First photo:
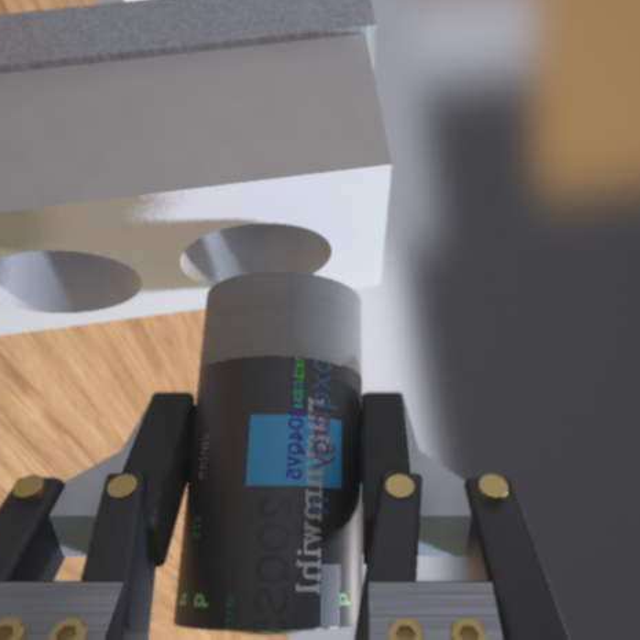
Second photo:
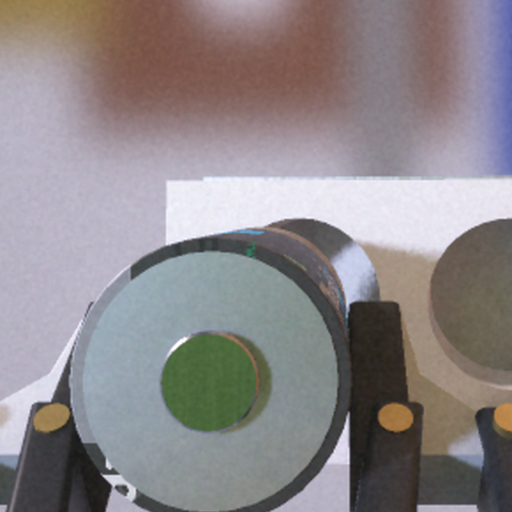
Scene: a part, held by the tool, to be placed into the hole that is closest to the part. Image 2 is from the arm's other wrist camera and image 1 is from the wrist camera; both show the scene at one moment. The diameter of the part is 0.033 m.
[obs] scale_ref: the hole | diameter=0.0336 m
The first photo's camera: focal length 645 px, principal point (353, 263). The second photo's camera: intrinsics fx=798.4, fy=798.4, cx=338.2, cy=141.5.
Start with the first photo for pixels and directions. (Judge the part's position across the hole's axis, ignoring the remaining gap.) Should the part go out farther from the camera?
Yes

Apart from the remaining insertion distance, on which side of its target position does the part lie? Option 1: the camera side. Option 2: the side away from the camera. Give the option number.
1

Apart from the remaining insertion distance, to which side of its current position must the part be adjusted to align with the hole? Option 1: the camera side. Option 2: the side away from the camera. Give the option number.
2

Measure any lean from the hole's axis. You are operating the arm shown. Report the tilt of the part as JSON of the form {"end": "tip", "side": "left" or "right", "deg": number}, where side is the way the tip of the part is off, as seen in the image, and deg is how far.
{"end": "tip", "side": "right", "deg": 8}

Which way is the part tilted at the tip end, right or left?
Right

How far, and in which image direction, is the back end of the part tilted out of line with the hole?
8° to the left

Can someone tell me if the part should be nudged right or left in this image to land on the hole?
It should be nudged left.
